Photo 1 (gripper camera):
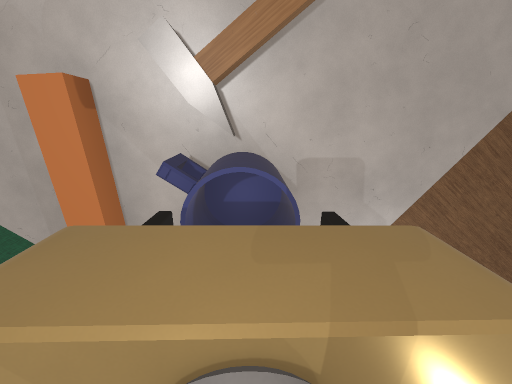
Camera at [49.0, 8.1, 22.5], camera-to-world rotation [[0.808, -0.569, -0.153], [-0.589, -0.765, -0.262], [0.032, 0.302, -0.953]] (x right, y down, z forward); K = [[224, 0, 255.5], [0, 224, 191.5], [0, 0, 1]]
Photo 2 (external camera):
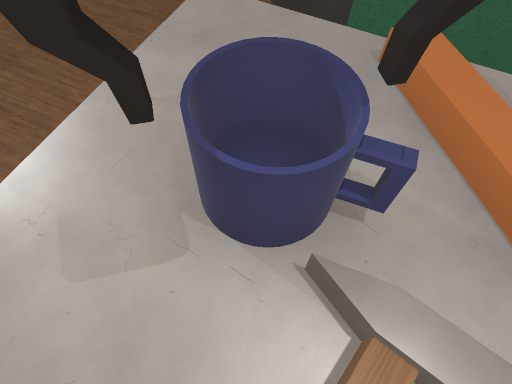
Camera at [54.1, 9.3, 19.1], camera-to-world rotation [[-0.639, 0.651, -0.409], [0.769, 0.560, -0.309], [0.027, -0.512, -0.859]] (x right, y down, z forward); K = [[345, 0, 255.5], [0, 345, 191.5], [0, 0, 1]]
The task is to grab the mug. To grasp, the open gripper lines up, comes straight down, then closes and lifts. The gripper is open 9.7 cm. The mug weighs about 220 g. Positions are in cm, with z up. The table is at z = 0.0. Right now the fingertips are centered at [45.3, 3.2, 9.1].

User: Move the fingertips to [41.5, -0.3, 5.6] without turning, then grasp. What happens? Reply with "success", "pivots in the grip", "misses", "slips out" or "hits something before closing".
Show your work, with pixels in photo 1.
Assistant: Open fingertips: [181, 256] and [292, 256]
Their height above the table: 5.6 cm
Way in: clear.
The fingers overlap it by 2.2 cm from their tips.
They meet a corner or a slope.
That's too steep for friction to hold.
Answer: slips out

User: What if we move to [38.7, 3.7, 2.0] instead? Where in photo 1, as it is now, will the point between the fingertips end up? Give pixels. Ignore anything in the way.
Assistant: [191, 222]

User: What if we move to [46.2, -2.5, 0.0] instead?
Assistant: [285, 218]

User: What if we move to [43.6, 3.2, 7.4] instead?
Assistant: [229, 222]

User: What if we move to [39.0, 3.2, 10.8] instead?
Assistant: [167, 285]
